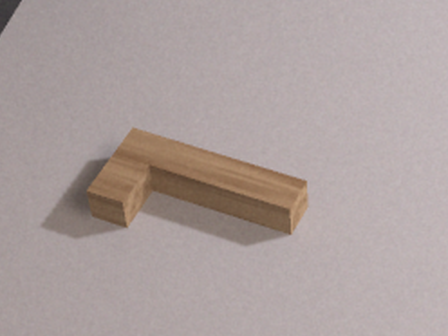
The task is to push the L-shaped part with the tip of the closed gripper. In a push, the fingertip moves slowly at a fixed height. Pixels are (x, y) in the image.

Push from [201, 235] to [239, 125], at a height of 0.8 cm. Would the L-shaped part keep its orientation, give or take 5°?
No.
